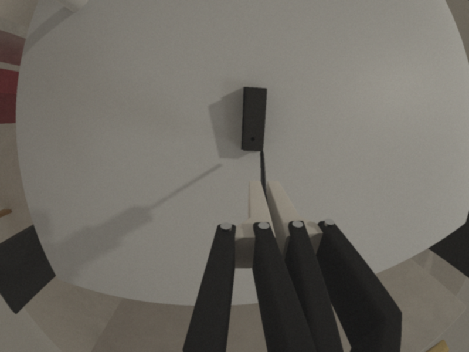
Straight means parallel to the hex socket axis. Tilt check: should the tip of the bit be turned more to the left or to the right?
left

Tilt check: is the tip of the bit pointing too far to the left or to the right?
right

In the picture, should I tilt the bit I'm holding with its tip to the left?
Yes

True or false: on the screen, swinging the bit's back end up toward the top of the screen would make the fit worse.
False

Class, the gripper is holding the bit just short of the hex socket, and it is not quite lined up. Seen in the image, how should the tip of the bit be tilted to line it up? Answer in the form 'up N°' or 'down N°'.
down 10°

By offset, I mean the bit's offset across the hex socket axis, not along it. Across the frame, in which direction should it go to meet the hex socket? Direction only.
left

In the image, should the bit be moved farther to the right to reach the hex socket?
No

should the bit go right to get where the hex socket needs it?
no

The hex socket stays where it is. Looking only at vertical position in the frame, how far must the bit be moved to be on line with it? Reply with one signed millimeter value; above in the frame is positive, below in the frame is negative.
+11.1 mm

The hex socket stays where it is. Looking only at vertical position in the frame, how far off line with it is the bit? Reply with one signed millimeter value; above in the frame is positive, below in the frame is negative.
-11.1 mm

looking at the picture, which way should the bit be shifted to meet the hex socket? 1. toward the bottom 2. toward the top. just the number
2
